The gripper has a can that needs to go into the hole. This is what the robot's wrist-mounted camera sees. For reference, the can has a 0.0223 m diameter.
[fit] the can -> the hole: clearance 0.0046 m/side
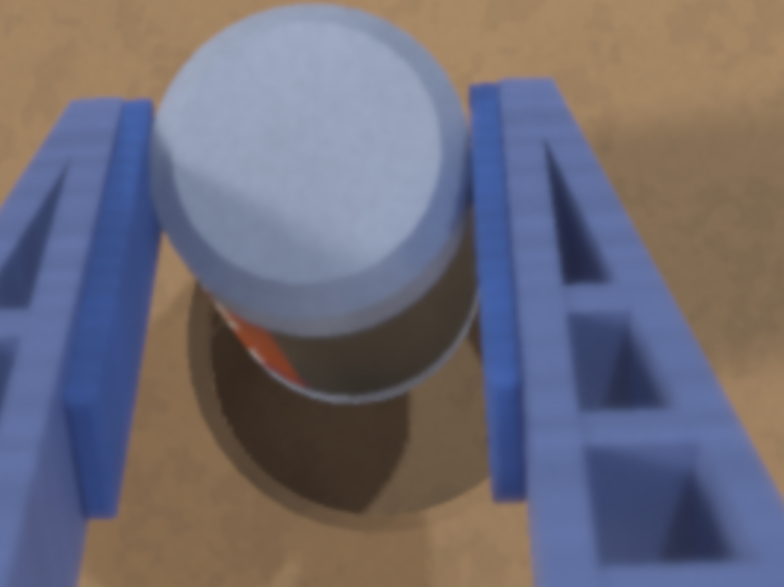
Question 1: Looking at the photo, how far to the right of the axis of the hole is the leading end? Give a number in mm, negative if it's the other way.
-2
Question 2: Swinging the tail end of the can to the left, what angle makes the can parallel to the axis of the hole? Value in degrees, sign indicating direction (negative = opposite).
0
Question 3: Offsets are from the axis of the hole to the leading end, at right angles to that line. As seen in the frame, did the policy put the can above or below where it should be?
Above
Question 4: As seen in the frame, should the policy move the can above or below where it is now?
Below
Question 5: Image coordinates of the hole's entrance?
(379, 332)
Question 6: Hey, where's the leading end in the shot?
(355, 279)
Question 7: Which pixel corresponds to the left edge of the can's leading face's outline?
(253, 281)
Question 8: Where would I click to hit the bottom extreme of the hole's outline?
(379, 513)
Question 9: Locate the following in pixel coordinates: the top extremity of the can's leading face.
(355, 179)
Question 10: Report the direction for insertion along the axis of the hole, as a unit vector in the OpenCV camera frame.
[0.07, 0.31, 0.95]
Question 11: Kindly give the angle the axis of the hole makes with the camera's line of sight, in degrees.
10
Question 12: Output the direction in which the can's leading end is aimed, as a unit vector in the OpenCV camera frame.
[0.07, 0.31, 0.95]
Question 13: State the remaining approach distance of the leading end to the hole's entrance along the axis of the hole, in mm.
Unclear when looking along the axis: roughly 0 to 14 mm. A side view would help.
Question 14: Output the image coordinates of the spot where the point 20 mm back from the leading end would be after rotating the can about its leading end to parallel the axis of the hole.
(336, 231)
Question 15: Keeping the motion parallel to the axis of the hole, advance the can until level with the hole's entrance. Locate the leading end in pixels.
(356, 284)
